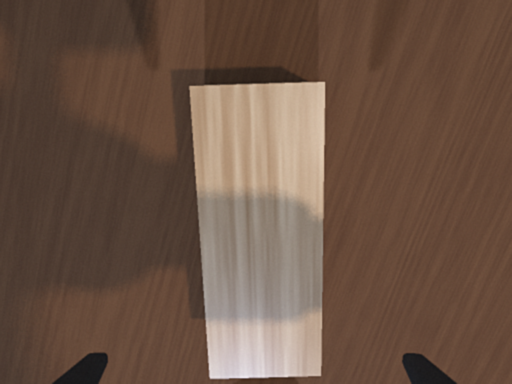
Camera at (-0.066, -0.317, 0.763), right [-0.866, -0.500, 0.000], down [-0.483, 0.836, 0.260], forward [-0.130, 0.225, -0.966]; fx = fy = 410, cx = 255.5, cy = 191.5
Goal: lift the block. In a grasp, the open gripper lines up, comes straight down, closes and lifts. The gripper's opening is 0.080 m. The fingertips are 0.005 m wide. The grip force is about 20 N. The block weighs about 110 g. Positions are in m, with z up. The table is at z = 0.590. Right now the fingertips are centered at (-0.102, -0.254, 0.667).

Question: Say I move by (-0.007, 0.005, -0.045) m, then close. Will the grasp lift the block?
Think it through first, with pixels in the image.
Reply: Open fingertips: (158, 299) and (368, 300)
Their height above the table: 0.033 m
Way in: clear.
The fingers overlap it by 0.007 m from their tips.
Width at the pads: 0.042 m
Once gripped, the pads press on it head-on.
Weight: about 110 g
Center of mass: (261, 225), 0.025 m horizontally from the middle of where it's gripped
The pads can hold that.
Answer: Yes
